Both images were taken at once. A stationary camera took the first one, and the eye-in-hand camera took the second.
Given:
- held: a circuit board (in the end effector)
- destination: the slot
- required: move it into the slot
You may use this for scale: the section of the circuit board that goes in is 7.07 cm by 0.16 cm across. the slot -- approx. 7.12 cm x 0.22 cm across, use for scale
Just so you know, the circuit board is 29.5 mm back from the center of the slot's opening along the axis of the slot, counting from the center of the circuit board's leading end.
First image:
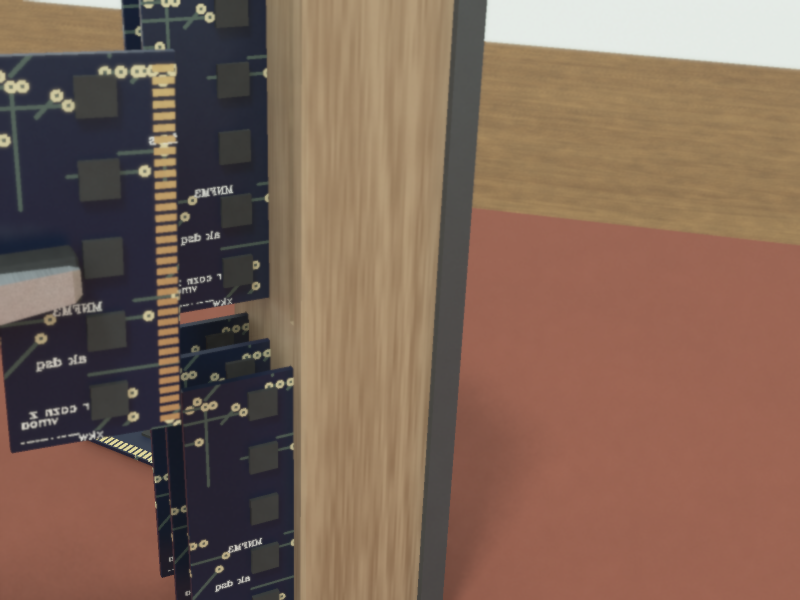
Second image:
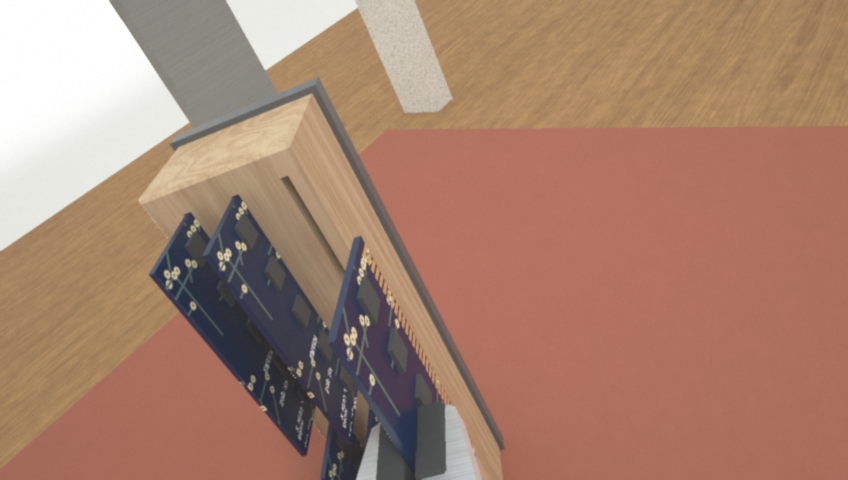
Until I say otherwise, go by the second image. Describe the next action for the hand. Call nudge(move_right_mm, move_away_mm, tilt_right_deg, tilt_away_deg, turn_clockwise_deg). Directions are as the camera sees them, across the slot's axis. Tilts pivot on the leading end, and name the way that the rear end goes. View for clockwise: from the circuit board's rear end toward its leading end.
nudge(-20.2, 4.2, 3, 1, 0)
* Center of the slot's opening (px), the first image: (291, 165)
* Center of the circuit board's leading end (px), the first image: (177, 250)
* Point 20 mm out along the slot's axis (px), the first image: (194, 177)
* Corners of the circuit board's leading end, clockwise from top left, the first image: (173, 57), (176, 59), (181, 417), (179, 413)
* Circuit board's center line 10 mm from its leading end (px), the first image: (120, 256)
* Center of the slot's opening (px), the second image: (348, 282)
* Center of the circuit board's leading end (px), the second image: (422, 355)
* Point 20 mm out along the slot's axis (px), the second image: (339, 333)
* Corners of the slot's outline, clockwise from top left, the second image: (282, 181), (289, 178), (400, 363), (394, 365)
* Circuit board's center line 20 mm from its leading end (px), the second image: (417, 424)
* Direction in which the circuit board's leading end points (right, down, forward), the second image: [0.04, -0.55, 0.83]
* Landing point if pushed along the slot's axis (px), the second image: (422, 276)
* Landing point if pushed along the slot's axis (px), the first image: (331, 227)

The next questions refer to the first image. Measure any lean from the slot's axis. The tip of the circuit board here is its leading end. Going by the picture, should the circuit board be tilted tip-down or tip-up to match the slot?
tip-up

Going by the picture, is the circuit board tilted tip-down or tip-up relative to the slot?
tip-down
